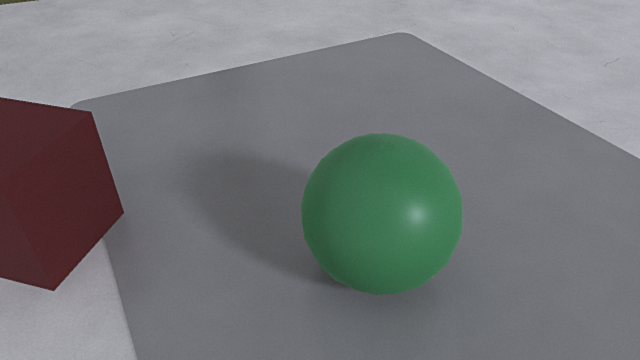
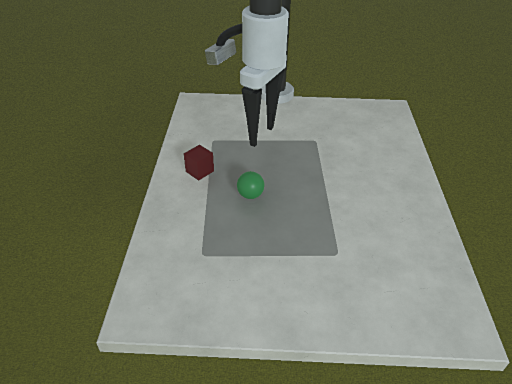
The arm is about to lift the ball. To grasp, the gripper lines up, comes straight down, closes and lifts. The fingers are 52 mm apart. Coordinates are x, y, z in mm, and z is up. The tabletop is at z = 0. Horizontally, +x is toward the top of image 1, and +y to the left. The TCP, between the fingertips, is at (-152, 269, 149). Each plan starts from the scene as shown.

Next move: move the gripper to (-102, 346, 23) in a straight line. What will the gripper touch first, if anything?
Nothing

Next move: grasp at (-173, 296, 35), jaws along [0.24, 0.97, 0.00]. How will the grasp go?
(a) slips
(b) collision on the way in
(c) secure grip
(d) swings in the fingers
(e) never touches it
a

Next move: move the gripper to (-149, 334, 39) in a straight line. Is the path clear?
Yes.

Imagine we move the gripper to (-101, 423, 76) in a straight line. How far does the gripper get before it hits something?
All the way
